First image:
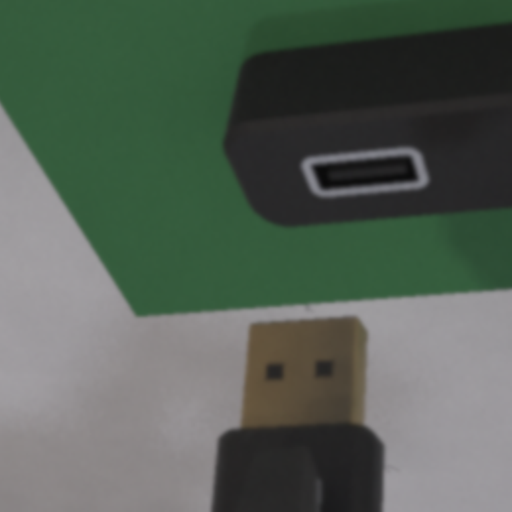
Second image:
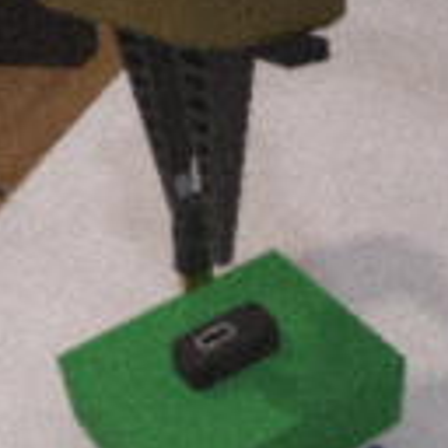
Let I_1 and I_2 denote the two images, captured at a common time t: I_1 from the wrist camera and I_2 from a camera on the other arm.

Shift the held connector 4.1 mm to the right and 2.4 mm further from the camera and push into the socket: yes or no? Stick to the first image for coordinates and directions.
No. Tilt the held connector's tail end 4° to the left and 12° nearer to the camera, pivoting on its tip. Then make that move, and push it straight in.
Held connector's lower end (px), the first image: (308, 326)
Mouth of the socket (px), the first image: (365, 172)
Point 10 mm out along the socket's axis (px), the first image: (357, 237)
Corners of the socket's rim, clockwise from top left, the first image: (309, 163), (411, 153), (420, 181), (320, 191)
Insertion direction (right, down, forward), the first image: [0.07, -0.74, 0.67]
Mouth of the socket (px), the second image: (215, 336)
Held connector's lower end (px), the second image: (196, 284)
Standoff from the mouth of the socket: 24.6 mm
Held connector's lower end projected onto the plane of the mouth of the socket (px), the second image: (203, 334)
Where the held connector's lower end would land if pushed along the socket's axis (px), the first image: (333, 155)
